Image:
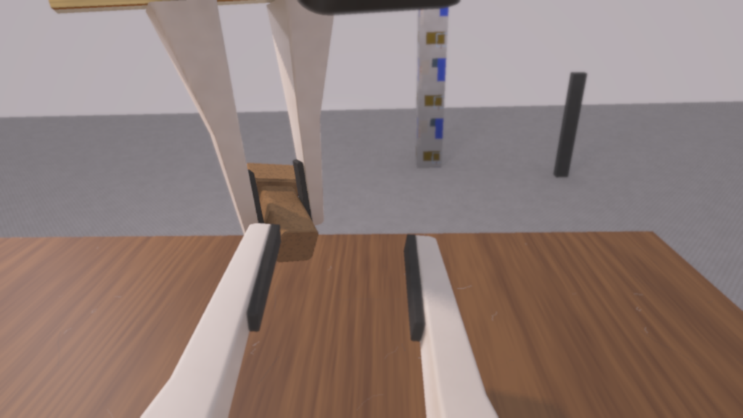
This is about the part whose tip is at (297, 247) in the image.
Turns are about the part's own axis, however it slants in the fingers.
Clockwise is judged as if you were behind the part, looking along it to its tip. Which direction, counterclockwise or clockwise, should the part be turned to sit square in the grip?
clockwise
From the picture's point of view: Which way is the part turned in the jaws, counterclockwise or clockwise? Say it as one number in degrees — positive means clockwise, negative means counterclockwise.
15
